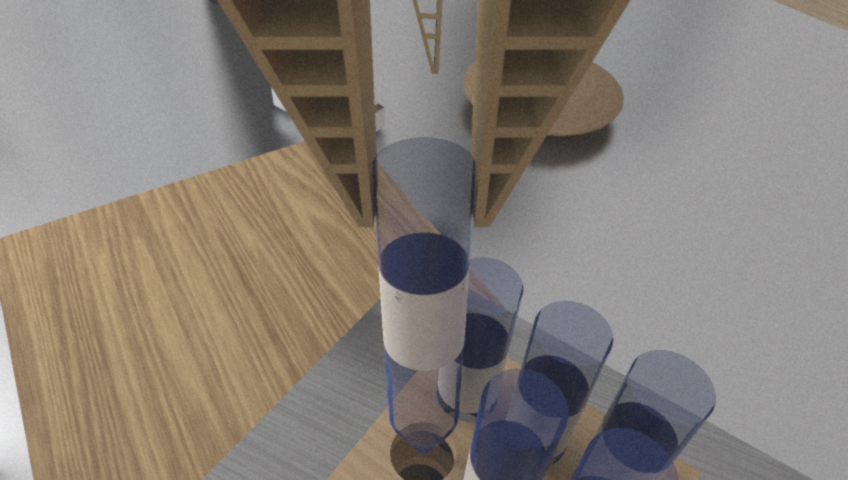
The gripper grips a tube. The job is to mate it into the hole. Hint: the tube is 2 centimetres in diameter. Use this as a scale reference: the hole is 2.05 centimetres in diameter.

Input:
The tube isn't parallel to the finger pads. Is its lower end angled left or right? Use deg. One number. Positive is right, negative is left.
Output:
0
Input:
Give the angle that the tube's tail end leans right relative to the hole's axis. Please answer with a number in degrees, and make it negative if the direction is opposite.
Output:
-3
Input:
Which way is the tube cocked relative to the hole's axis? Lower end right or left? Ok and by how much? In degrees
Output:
3 degrees right
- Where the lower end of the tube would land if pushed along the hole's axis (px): (423, 452)
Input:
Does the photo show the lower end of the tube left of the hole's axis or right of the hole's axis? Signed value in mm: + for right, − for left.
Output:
0
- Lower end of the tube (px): (423, 446)
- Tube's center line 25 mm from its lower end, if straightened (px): (427, 405)
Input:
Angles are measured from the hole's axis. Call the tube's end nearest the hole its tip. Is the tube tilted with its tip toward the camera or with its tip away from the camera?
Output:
It's tilted 4° with its tip toward the camera.
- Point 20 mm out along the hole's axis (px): (425, 421)
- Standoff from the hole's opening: 4 mm
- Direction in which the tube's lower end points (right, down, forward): [0.00, 0.75, 0.66]
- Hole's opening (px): (423, 452)
